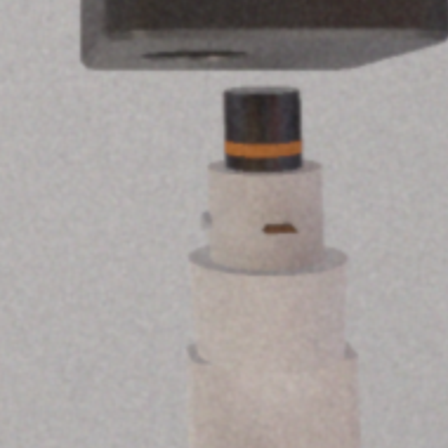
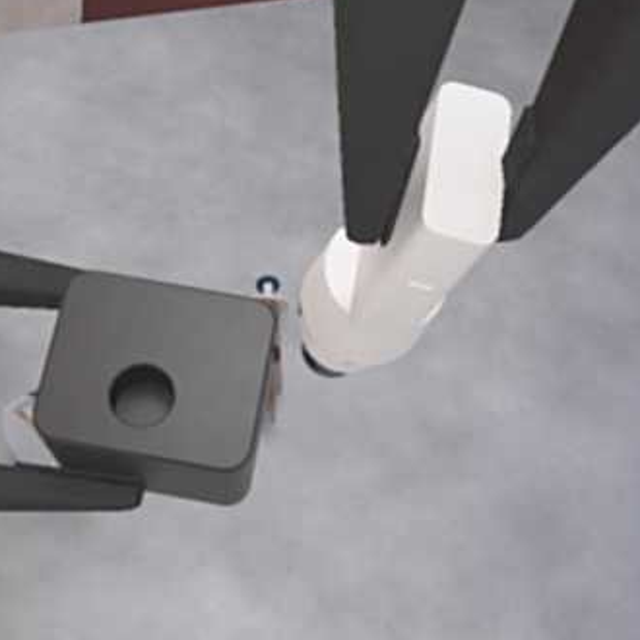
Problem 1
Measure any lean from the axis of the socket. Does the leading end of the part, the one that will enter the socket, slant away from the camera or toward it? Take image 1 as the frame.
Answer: toward

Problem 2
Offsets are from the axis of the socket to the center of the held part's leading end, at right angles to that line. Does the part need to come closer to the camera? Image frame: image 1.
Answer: Yes.

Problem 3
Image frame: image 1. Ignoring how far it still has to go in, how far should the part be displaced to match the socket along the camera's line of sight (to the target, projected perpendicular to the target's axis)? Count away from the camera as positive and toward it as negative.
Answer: -33.6 mm

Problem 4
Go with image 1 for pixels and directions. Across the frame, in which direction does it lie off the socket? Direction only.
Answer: right

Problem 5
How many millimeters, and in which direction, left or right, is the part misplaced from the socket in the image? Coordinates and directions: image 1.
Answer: 7.6 mm, right
